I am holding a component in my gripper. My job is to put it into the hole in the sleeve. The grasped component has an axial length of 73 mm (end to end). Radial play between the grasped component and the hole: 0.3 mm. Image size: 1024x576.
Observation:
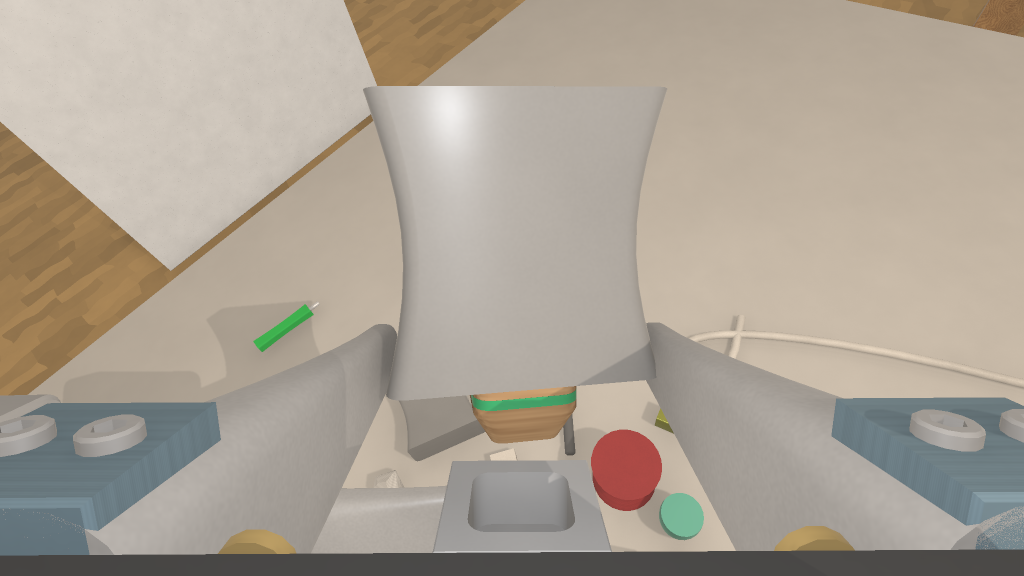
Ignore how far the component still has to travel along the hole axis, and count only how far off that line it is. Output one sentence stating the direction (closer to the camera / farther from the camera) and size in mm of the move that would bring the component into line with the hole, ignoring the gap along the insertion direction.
Move it 5 mm closer to the camera.

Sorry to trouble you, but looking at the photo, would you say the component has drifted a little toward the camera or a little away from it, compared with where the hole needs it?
away

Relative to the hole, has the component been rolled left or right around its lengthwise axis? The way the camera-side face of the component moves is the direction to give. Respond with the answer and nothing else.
right

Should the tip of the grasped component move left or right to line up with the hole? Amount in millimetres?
0 mm

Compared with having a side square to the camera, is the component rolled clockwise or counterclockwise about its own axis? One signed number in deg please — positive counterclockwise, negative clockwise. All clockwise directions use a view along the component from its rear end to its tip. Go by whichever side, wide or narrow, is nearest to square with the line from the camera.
9.1

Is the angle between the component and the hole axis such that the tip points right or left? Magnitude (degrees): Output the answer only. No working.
right, 1.1°

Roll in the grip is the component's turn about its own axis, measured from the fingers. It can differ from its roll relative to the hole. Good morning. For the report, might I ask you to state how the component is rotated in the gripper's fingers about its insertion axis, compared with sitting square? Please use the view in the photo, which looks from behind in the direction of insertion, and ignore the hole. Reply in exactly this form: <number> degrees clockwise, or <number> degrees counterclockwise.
8.9 degrees counterclockwise

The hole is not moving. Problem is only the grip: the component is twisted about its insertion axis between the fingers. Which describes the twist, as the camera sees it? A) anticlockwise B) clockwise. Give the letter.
A

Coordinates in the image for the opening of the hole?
(520, 499)

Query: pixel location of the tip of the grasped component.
(520, 426)

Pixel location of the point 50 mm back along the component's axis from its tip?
(515, 210)

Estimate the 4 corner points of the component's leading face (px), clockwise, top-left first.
(484, 415), (545, 409), (560, 438), (491, 444)

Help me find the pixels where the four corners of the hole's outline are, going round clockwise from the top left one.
(473, 472), (566, 471), (577, 531), (465, 532)

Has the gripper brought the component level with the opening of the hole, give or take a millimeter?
no

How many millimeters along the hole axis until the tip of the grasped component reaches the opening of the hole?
16 mm

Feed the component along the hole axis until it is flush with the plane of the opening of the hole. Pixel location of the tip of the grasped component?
(520, 487)
